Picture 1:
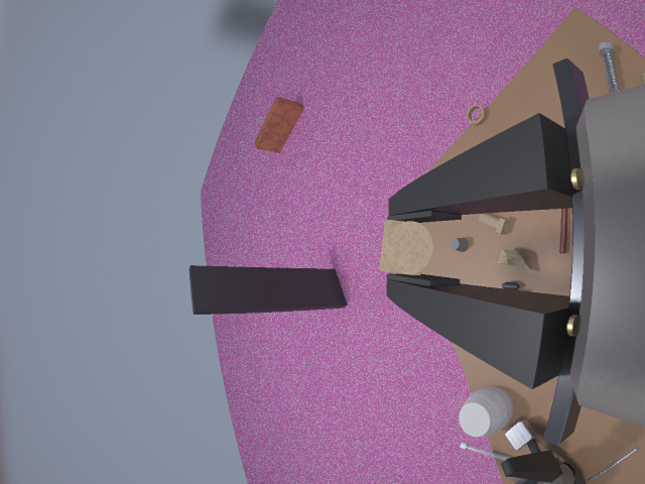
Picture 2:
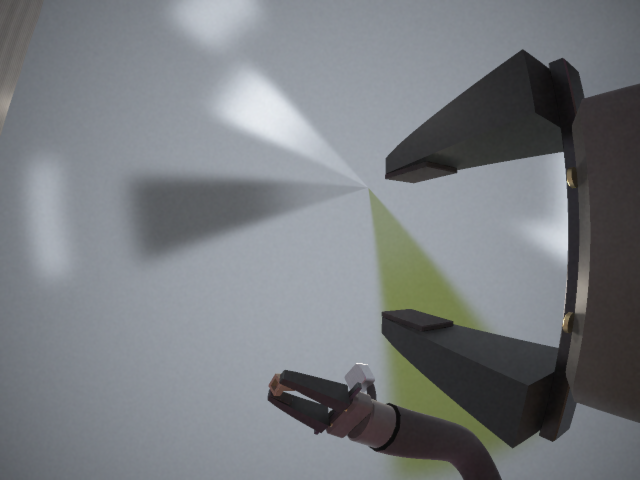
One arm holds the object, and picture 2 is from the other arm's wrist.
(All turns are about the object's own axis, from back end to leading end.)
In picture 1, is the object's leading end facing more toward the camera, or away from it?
Away
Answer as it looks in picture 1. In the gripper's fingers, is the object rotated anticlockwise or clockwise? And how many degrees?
6° clockwise
